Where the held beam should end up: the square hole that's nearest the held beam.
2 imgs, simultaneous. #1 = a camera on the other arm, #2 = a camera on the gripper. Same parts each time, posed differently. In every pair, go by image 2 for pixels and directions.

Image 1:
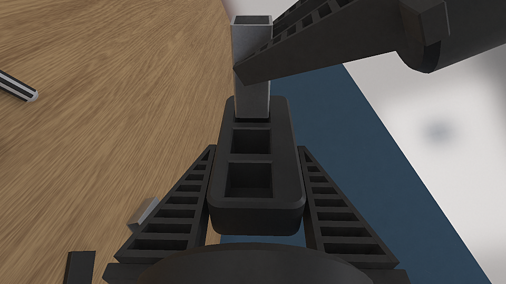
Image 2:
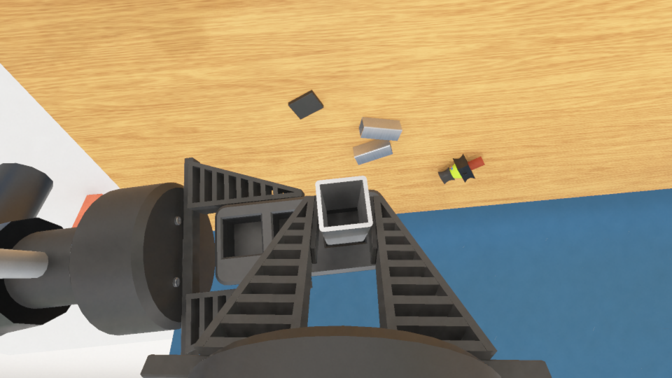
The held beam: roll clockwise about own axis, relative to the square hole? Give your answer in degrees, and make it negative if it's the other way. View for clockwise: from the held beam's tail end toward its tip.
0.0
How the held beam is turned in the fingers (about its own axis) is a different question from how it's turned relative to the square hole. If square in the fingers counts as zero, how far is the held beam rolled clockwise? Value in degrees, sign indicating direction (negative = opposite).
-6.6
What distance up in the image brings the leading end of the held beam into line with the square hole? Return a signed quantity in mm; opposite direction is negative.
0.1
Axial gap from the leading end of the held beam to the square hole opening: 2.3 mm

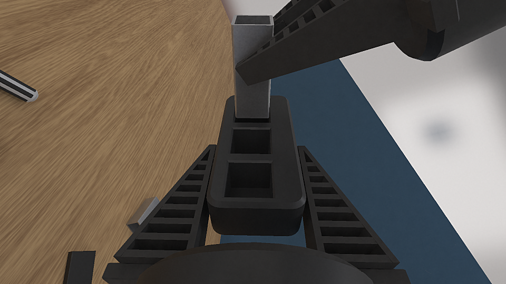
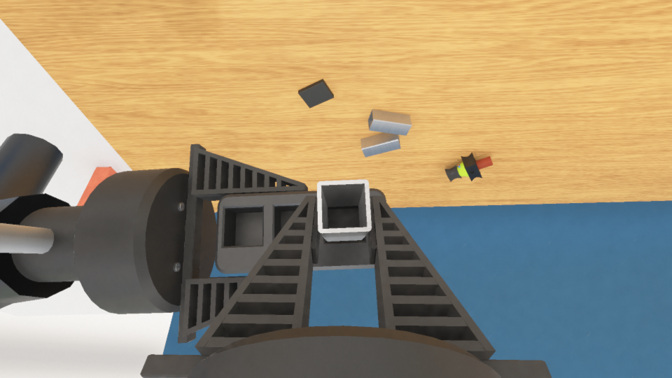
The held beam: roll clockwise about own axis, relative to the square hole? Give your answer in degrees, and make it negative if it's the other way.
0.0
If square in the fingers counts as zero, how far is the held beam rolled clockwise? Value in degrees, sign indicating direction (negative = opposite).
-2.7
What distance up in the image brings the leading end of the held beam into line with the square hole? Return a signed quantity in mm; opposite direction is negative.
0.2
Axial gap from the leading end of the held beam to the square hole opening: 2.4 mm

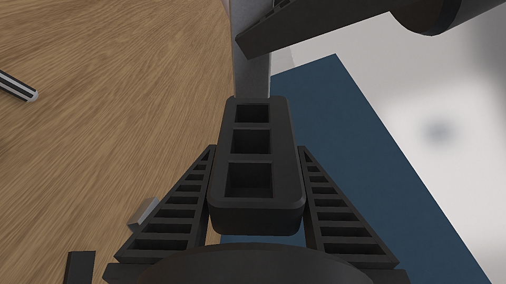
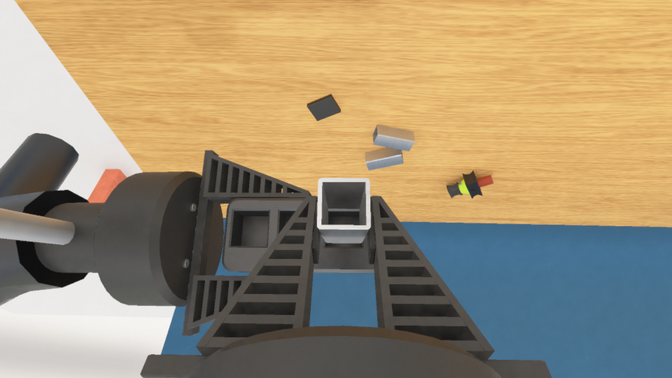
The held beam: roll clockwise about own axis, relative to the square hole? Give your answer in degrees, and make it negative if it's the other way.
0.0
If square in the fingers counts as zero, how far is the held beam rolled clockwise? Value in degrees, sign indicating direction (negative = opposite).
0.0
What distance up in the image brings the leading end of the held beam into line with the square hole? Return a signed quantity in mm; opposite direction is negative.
0.0
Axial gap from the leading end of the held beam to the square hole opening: 15.7 mm

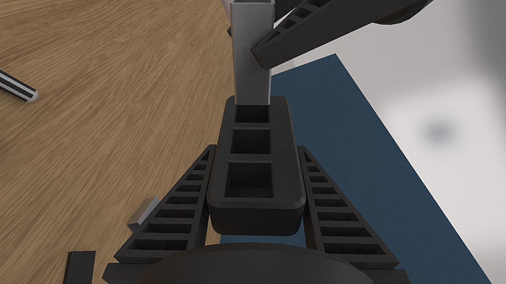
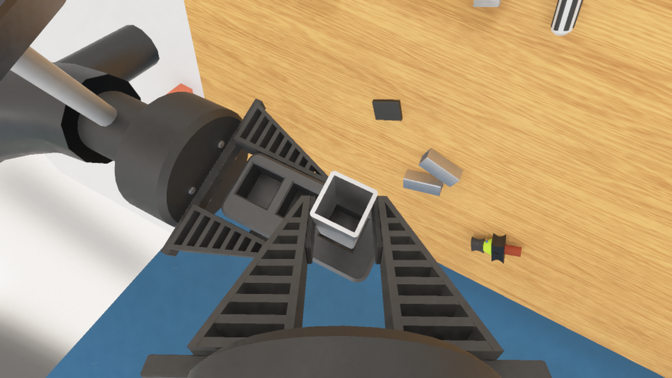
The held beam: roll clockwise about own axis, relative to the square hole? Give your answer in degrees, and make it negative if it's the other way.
0.0
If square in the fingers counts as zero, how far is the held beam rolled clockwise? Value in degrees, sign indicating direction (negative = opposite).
25.9
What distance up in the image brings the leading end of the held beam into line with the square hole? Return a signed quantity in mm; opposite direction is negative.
0.4
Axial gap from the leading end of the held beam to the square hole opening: 11.3 mm
